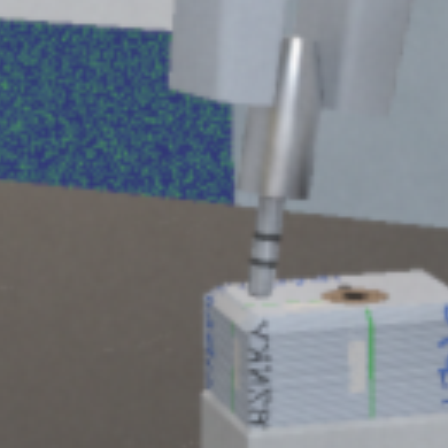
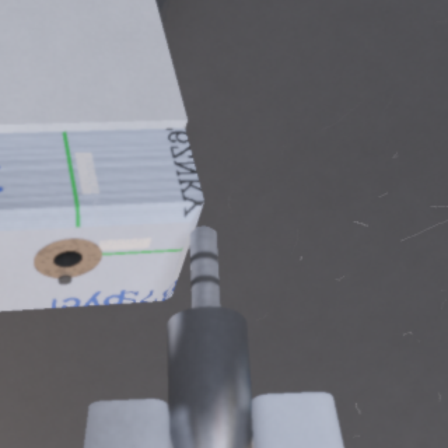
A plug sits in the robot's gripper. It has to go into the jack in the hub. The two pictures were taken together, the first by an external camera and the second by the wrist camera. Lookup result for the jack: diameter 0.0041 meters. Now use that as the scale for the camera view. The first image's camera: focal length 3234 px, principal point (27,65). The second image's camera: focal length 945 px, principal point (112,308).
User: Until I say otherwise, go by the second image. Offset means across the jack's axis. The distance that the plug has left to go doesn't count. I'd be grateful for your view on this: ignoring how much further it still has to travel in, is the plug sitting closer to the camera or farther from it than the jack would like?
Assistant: closer

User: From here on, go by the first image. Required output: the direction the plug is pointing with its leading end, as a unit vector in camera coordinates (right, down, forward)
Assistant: [-0.13, 0.99, 0.07]

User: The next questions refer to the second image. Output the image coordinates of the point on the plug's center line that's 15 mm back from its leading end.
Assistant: (207,333)

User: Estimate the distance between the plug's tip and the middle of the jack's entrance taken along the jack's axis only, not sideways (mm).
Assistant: 3.3

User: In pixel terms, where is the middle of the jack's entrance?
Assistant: (68,258)

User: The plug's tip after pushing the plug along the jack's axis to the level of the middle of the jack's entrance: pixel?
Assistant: (197,211)

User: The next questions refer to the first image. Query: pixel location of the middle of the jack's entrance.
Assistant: (355,296)

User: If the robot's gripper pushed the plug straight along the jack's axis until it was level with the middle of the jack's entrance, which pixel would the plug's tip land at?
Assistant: (259,320)

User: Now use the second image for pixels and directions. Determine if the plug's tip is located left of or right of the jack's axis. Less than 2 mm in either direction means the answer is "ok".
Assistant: Right

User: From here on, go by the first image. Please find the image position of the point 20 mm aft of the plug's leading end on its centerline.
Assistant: (279,148)

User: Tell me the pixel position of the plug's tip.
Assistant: (258,296)

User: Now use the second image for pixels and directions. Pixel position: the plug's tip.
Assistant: (202,231)
